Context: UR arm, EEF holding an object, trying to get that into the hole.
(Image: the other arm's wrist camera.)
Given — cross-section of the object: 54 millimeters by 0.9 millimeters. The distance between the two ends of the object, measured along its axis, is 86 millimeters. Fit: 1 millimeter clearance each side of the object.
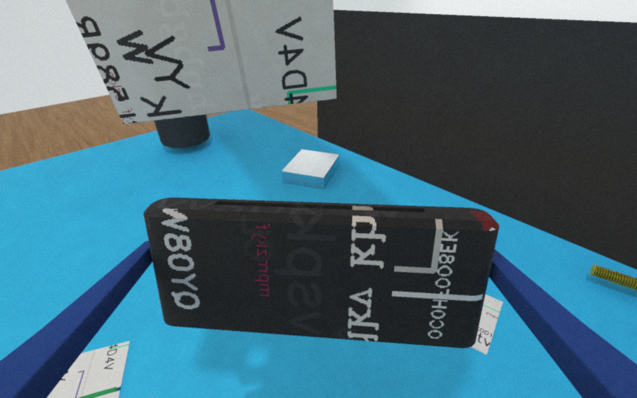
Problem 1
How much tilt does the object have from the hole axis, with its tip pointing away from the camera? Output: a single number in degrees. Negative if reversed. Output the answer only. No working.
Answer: 18
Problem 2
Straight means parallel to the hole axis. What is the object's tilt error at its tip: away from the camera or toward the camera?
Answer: The tip is off by 18° away from the camera.
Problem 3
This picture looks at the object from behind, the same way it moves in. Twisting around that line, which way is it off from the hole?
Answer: Counterclockwise.
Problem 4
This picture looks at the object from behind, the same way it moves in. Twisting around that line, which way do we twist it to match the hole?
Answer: Clockwise.
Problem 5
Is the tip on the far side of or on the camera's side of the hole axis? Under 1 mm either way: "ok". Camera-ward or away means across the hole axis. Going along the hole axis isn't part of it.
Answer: Far side
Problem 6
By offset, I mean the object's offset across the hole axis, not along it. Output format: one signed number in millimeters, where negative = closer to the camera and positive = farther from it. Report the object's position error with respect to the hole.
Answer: 8
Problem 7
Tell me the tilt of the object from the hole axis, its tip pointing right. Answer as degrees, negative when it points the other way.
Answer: 6
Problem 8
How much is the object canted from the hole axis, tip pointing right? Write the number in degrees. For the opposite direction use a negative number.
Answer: 6
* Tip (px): (232, 110)
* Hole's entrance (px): (317, 206)
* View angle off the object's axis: 71°
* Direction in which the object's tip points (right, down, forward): [0.07, 0.79, 0.61]
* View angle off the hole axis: 70°
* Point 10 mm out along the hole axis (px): (317, 169)
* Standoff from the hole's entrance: 24 mm
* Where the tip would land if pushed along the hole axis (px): (240, 199)
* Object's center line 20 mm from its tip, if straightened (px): (225, 22)
